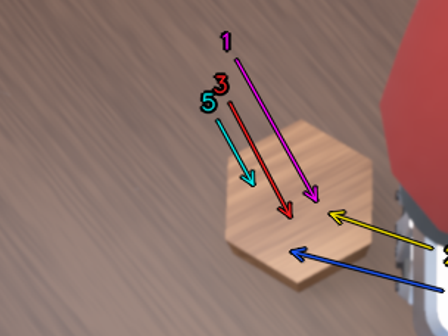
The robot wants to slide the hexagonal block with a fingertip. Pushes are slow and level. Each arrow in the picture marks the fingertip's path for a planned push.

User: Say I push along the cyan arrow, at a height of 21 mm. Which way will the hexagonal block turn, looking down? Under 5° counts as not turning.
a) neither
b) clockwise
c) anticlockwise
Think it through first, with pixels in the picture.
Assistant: The push goes from [217, 120] to [253, 184].
In the picture, it goes mostly down.
The center of mass is at [299, 209].
The push's line passes left of the center of mass.
Pushing down, left of the center of mass, turns it counterclockwise.
Answer: c
